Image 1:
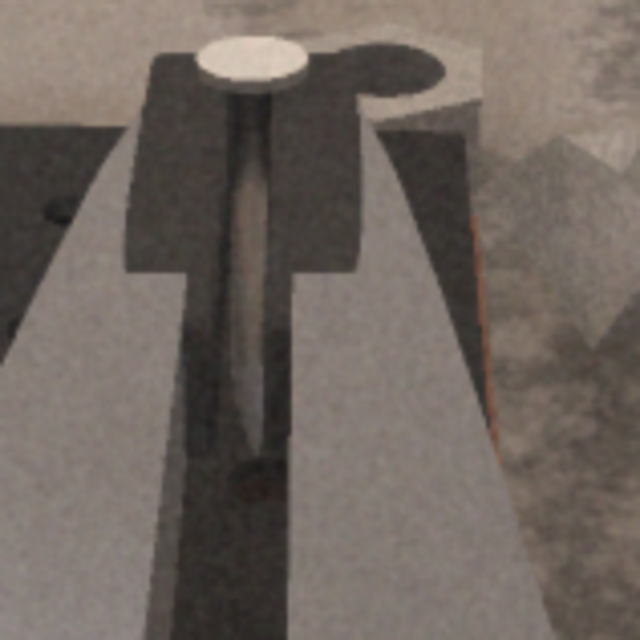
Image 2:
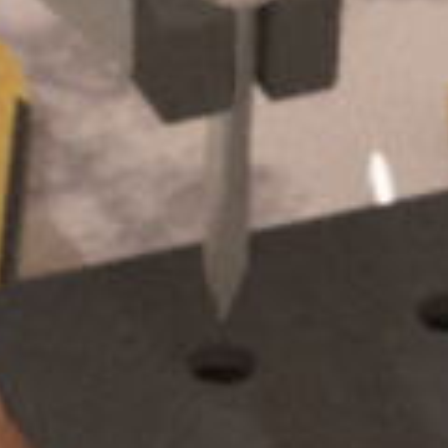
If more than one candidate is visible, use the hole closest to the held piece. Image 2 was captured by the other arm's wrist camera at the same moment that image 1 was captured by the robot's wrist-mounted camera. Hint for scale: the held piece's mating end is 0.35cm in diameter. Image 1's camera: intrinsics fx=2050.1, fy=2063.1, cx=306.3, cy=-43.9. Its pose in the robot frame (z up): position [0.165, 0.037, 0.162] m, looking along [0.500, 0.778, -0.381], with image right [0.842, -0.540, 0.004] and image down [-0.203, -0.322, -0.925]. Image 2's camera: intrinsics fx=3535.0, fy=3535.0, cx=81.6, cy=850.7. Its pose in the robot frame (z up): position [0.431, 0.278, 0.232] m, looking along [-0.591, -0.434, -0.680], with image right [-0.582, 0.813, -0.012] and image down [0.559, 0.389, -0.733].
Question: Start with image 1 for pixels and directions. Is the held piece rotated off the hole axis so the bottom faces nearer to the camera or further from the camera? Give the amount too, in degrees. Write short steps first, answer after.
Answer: If it were straight, the held piece would be seen about 54° from end-on
It's seen about 56° from end-on
Its rear end leans 56 - 54 = 2° further from the camera, so its bottom points nearer to the camera
Answer: 2° nearer

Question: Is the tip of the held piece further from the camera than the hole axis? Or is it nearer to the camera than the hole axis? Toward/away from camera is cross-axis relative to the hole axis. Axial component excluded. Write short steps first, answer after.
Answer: Image 1: bottom at (256, 452), hole at (265, 480)
Image 2: bottom at (222, 317), hole at (221, 363)
Let g be the gap along the axis, d the offset away from image 1's camera, and s the offset to the right in image 1
s ≈ -0.7 mm
In image 1 it looks 2.0 mm out along the axis: 0.8 g + 0.6 d = 2.0
In image 2 it looks 3.8 mm out along the axis: 0.82 g - 0.52 d - 0.25 s = 3.8
Solving: g = 3.5 mm, d = -1.4 mm
Answer: Nearer
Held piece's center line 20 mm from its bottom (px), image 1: (253, 211)
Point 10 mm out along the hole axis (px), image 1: (264, 368)
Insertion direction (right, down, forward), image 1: [0.00, 0.92, 0.38]
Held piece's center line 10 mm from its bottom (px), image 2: (226, 213)
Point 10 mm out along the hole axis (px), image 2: (223, 259)
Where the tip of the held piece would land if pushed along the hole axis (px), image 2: (222, 353)
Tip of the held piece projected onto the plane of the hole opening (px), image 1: (256, 491)
